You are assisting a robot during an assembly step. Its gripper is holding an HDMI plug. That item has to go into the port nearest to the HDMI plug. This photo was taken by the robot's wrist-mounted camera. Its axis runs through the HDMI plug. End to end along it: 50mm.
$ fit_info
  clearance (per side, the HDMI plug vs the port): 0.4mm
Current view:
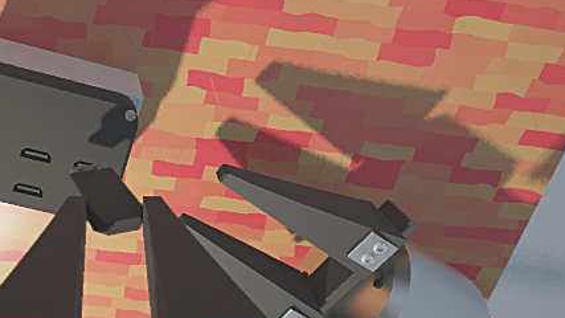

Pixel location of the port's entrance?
[88, 167]
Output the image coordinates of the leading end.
[85, 169]
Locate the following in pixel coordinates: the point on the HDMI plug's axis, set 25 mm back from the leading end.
[102, 194]
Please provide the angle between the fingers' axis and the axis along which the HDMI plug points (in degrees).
19
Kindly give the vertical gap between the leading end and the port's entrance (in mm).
13
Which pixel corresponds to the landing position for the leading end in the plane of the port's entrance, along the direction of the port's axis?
[86, 158]
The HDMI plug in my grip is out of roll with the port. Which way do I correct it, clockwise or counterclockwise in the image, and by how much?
Clockwise, by 15°.
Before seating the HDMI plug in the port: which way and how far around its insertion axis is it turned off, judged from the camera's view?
counterclockwise 15°
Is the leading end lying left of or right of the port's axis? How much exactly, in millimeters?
2 mm left
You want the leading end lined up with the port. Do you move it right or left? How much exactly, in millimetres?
2 mm right
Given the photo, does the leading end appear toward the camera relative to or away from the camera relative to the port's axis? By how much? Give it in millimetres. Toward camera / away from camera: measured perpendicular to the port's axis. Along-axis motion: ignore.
5 mm toward
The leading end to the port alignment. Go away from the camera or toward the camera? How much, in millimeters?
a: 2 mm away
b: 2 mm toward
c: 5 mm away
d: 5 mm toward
c
